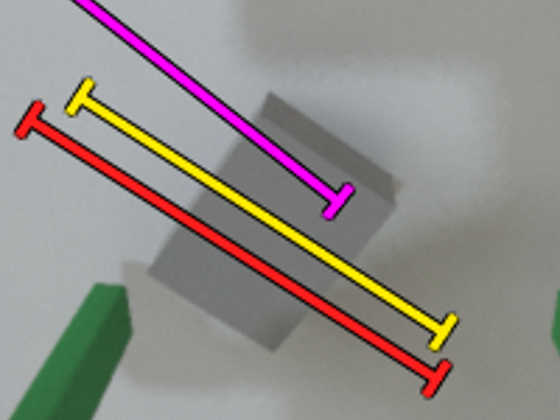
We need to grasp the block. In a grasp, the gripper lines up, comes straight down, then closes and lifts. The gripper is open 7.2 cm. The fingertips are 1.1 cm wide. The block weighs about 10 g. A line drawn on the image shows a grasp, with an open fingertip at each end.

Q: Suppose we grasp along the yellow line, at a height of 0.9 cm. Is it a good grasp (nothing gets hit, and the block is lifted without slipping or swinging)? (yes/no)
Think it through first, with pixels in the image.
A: Open fingertips: (79, 97) and (443, 332)
Way in: clear.
The fingers overlap it by 0.5 cm from their tips.
Width at the pads: 2.4 cm
Once gripped, the pads press on it head-on.
Weight: about 10 g
Center of mass: (270, 224), 0.1 cm horizontally from the middle of where it's gripped
The pads can hold that.
Answer: yes
